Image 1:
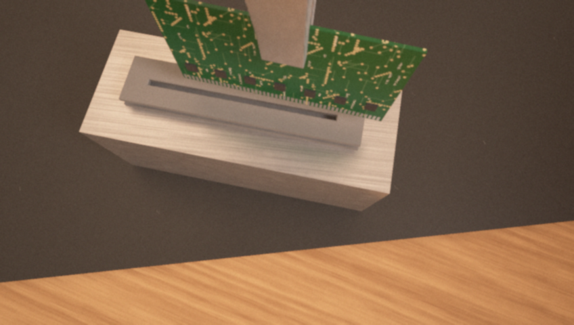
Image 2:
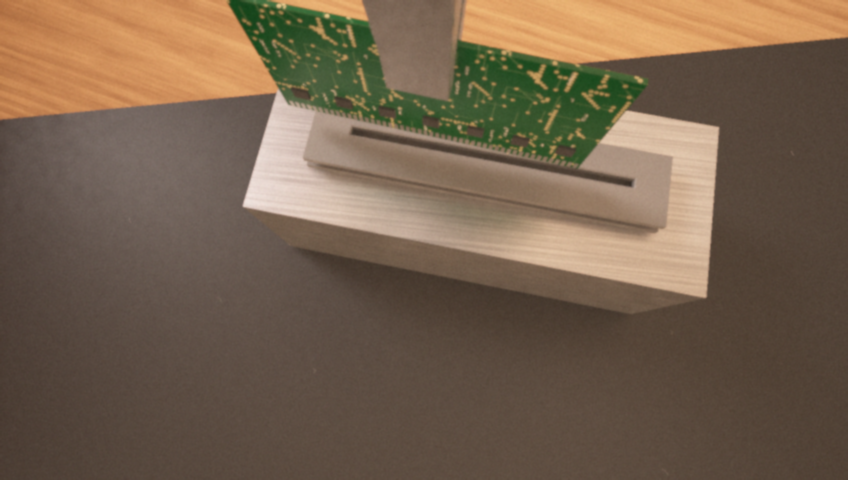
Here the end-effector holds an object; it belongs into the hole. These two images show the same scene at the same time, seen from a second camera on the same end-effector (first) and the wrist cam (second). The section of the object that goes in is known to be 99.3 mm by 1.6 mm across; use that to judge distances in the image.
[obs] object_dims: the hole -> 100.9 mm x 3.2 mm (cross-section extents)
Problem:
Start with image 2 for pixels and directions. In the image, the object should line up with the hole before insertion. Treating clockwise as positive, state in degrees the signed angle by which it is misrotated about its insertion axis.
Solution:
+2°
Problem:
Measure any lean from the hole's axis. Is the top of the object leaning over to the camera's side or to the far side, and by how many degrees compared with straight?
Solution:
To the camera's side, 2 degrees.
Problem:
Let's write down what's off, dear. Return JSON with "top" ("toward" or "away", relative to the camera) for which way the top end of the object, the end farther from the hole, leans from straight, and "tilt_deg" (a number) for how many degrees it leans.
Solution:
{"top": "toward", "tilt_deg": 2}
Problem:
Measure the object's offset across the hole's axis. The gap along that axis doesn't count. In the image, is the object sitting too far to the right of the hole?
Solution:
No
